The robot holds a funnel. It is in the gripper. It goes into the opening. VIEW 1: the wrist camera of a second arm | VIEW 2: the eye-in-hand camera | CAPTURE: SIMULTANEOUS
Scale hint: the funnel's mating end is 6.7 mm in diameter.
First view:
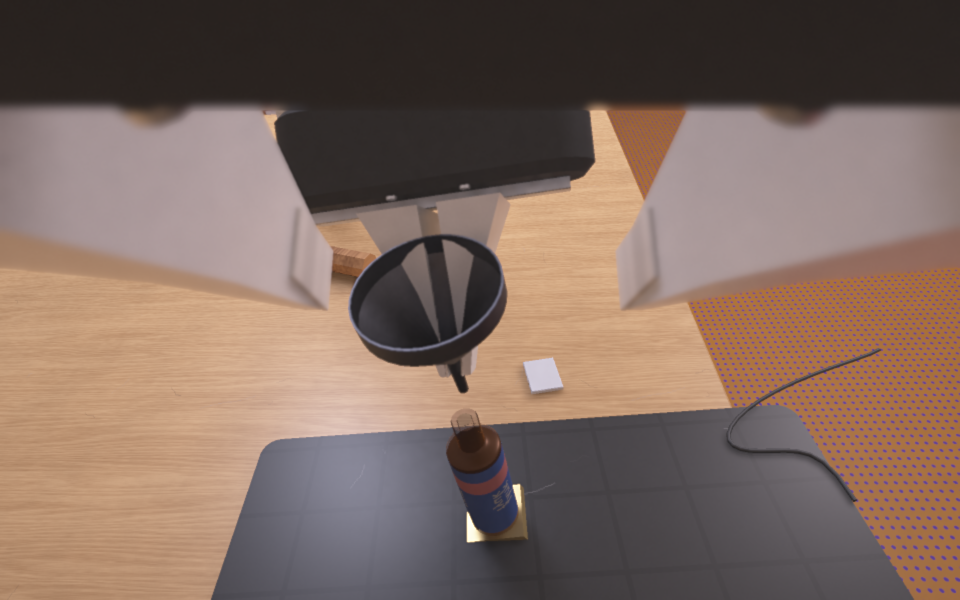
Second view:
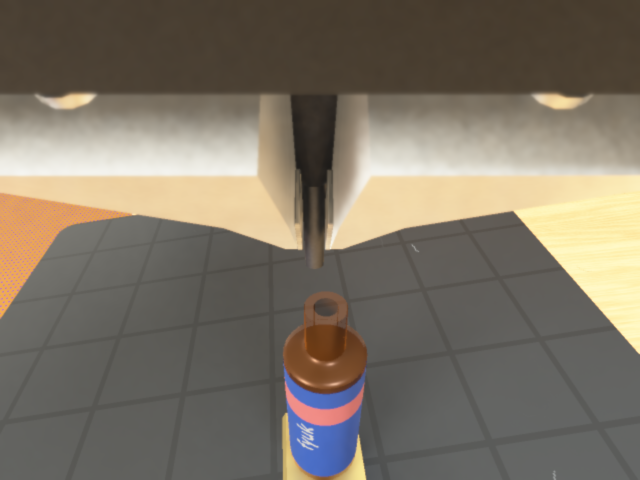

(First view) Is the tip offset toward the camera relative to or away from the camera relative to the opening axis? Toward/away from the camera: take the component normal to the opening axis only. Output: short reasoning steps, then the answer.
The first view: tip at (463, 389), opening at (464, 419)
The second view: tip at (314, 263), opening at (326, 307)
Let g be the gap along the axis, d the offset away from the first view's camera, and s the offset to the right in the first view
s ≈ 4.3 mm
In the first view it looks 14.2 mm out along the axis: 0.64 g + 0.76 d - 0.01 s = 14.2
In the second view it looks 12.5 mm out along the axis: 0.69 g - 0.68 d - 0.26 s = 12.5
Solving: g = 20.9 mm, d = 1.2 mm
Answer: Away
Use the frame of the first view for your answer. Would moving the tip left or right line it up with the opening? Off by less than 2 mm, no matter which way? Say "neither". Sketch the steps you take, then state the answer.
Tip at (463, 389), opening at (464, 419)
Gap along the axis ≈ 20.9 mm
Pushed straight in, it lands at (471, 415)
Its miss has a component of 8.2 px right
Scale that way ≈ 1.92 px/mm
Offset = 8.2 / 1.92 = 4.3 mm
Answer: Left
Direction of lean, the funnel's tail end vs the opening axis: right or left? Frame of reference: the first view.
Left
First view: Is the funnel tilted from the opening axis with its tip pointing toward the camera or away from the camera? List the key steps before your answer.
Tip at (463, 389)
50 mm back along its center line: (439, 325)
If it were straight, that would be at (440, 314)
The difference has a component of 9.3 px toward the camera
At about 1.44 px/mm, that's 9.3 / 1.44 = 6.5 mm
Its tail end leans asin(6.5 / 50) = 7° that way, so its tip points away from the camera
Answer: Away
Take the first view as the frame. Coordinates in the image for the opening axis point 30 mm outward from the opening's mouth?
(451, 380)
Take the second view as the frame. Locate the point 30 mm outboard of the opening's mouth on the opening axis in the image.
(327, 234)
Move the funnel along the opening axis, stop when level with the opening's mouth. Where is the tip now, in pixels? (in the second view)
(314, 312)
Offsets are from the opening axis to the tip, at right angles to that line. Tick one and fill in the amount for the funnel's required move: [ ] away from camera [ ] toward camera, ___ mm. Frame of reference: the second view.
Away from camera, 2.4 mm
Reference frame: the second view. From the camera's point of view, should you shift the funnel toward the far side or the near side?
The far side
